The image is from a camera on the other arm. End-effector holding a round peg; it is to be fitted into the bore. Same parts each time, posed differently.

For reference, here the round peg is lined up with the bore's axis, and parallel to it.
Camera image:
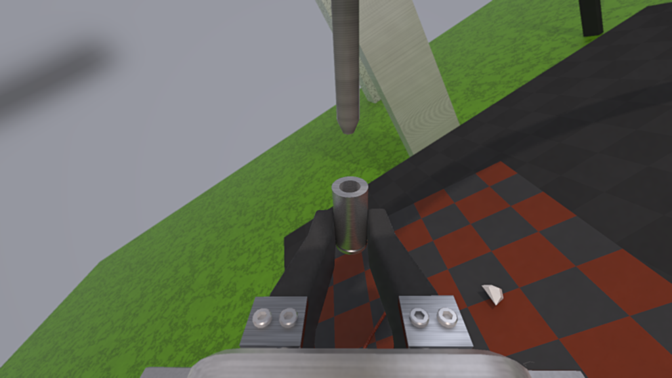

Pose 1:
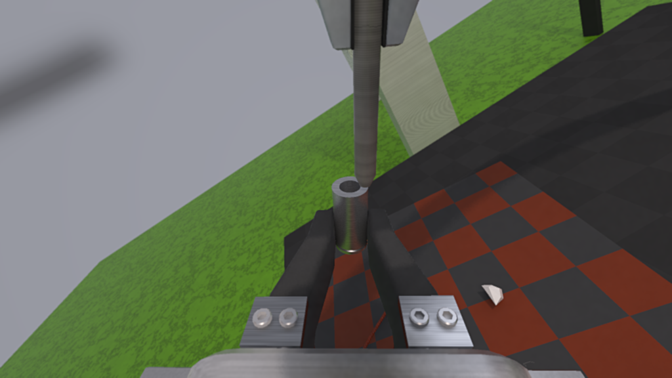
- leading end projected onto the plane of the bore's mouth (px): (364, 195)
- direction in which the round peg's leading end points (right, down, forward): [0.05, 0.81, 0.58]

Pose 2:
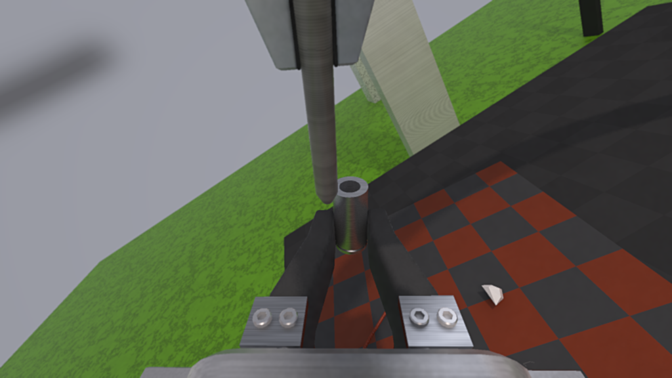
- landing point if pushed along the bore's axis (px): (328, 208)
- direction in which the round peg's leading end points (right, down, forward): [0.03, 0.71, 0.70]

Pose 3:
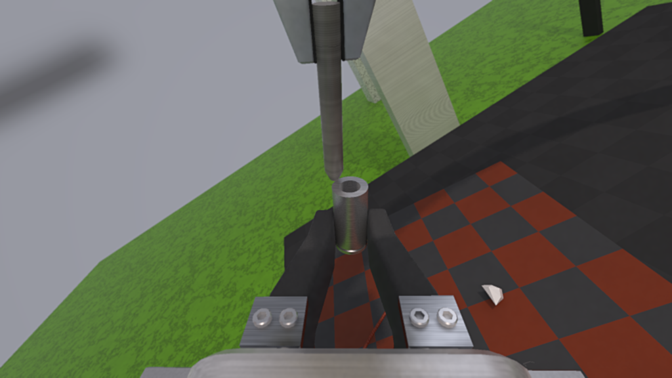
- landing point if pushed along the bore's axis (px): (334, 178)
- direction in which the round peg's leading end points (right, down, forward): [0.03, 0.76, 0.65]

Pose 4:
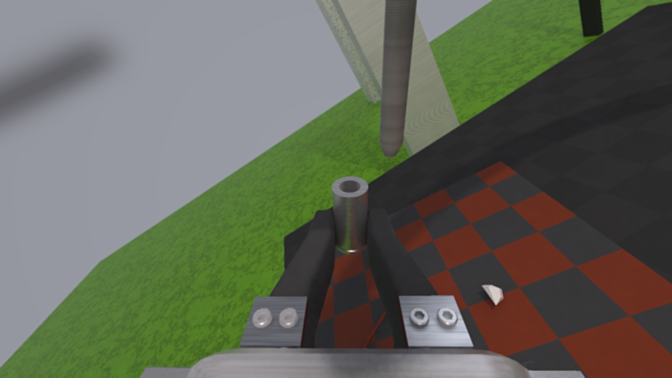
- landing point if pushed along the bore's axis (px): (387, 196)
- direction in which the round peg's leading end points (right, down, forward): [0.05, 0.81, 0.58]

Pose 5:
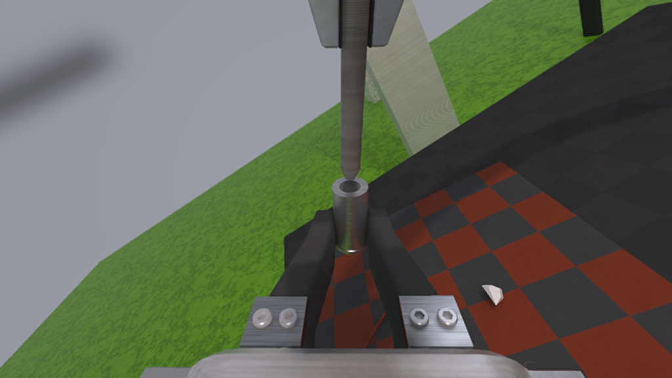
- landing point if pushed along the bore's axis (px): (350, 186)
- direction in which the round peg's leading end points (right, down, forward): [0.00, 0.80, 0.59]

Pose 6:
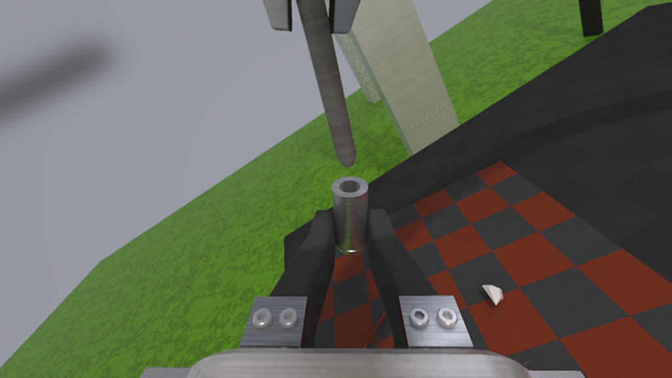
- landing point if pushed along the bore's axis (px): (349, 184)
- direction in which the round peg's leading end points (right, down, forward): [0.22, 0.79, 0.58]

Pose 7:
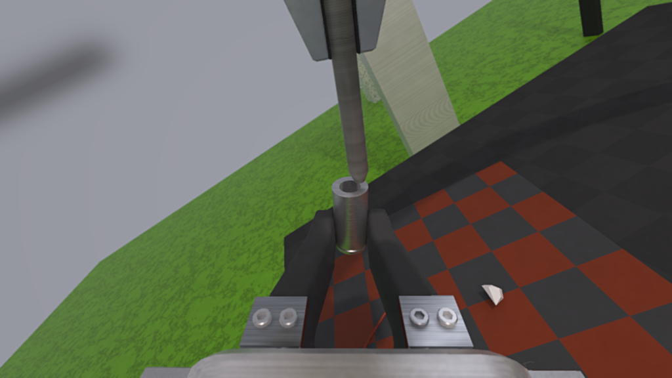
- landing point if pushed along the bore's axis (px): (359, 185)
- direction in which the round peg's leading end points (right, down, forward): [0.15, 0.80, 0.58]
